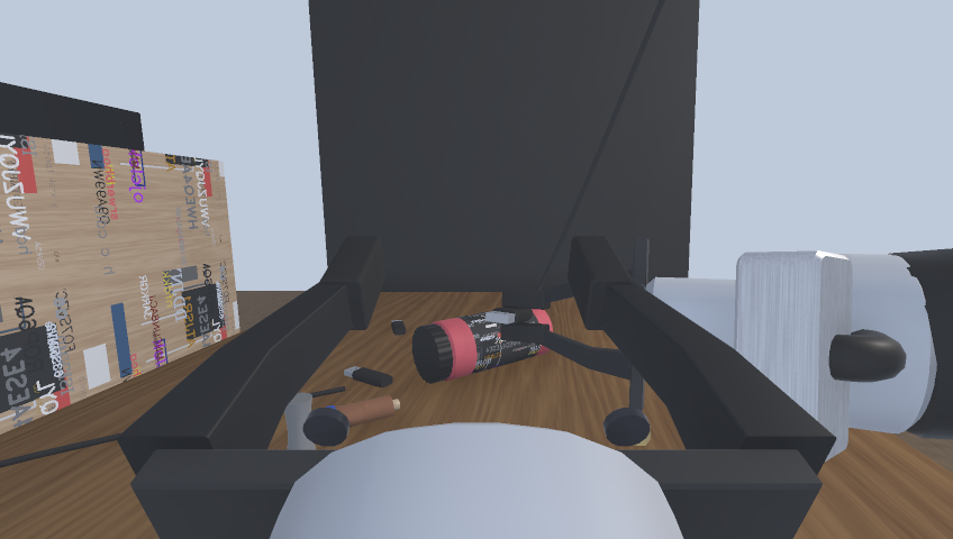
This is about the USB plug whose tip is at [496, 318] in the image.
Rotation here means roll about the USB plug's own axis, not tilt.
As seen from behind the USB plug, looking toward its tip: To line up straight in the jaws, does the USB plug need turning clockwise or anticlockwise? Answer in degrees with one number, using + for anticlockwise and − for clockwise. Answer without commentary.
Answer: -4
